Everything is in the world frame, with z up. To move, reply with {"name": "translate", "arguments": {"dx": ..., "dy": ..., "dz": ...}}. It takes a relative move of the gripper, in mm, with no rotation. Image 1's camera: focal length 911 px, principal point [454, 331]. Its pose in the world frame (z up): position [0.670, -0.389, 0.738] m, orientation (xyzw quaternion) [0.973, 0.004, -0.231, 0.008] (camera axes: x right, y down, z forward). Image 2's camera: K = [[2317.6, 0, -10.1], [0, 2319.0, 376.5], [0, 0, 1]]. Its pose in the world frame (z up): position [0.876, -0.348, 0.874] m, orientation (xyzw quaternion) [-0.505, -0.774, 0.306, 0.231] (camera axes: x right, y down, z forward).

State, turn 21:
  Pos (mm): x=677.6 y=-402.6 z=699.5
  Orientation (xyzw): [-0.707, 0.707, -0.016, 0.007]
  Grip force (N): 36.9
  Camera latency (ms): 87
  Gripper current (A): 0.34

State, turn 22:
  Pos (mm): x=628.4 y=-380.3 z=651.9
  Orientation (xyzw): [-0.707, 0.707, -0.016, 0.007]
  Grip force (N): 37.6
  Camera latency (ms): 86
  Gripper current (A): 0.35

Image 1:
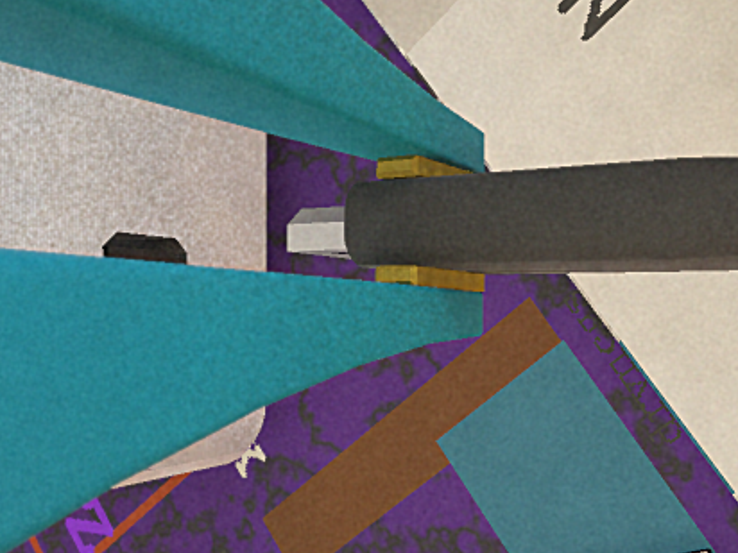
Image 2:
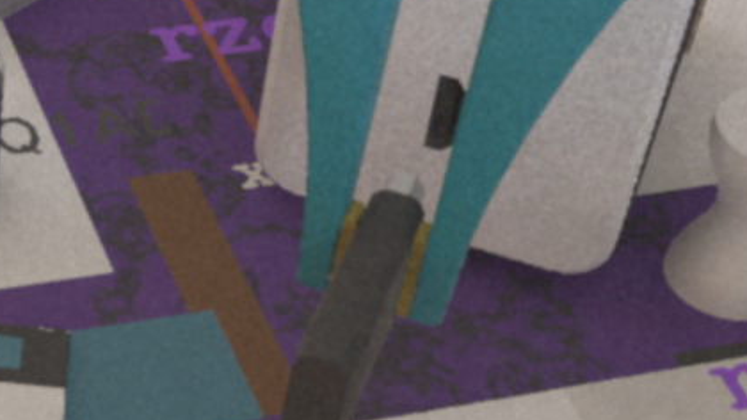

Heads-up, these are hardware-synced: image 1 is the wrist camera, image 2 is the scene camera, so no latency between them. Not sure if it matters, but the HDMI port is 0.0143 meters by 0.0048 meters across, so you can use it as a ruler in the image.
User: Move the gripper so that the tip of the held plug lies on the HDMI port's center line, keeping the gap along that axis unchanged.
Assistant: {"name": "translate", "arguments": {"dx": 0.0, "dy": -0.9, "dz": -4.7}}

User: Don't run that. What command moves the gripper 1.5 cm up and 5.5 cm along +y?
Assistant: {"name": "translate", "arguments": {"dx": 0.0, "dy": 55.0, "dz": 15.0}}
